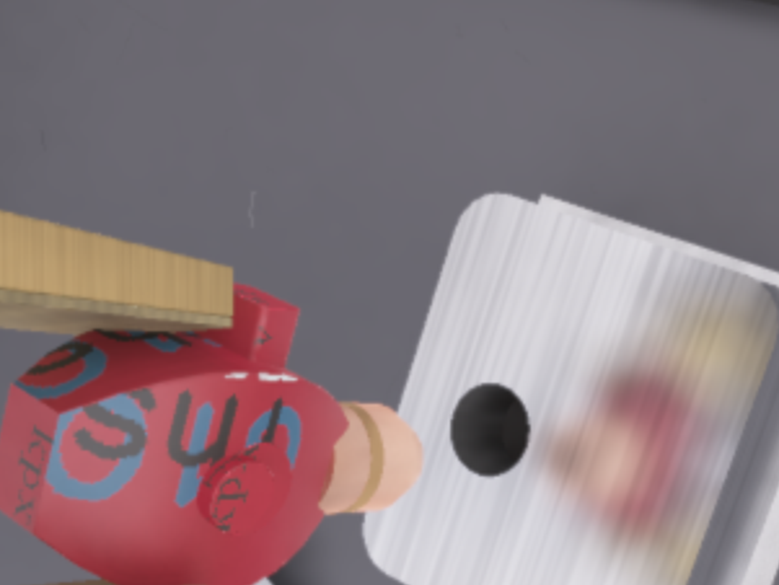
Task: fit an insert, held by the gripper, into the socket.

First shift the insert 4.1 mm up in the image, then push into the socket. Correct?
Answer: No. Swing the insert's back end 6° towards the camera, pivoting on its leading end. Then make that move, and slide it straight in.
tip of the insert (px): x=397, y=457
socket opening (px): x=489, y=429
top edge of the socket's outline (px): x=490, y=382
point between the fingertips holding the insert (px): x=167, y=458
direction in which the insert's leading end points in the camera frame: [0.59, 0.00, 0.81]
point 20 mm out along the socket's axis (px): x=410, y=427
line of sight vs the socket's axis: 32°
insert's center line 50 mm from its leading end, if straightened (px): x=94, y=457
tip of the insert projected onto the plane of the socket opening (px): x=489, y=457
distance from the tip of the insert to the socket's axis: 4.1 mm
